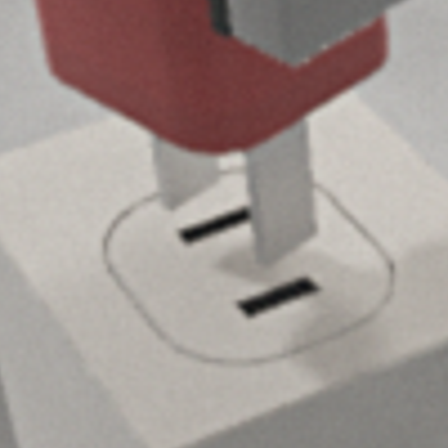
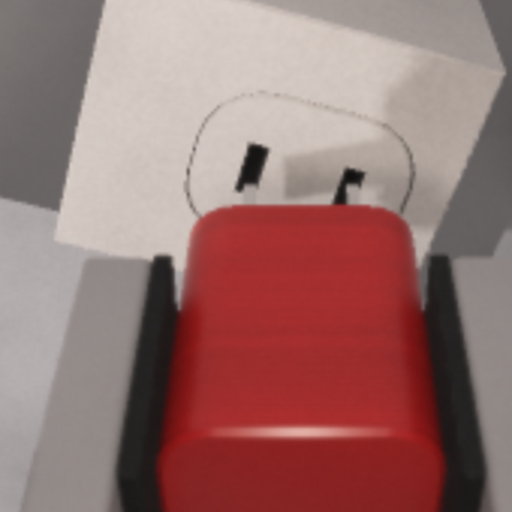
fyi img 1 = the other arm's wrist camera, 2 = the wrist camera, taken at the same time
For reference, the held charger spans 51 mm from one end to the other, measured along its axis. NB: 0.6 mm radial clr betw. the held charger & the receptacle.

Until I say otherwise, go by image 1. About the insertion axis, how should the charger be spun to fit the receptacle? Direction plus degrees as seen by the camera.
CW 17°

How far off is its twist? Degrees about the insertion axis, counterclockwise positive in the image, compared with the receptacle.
+17
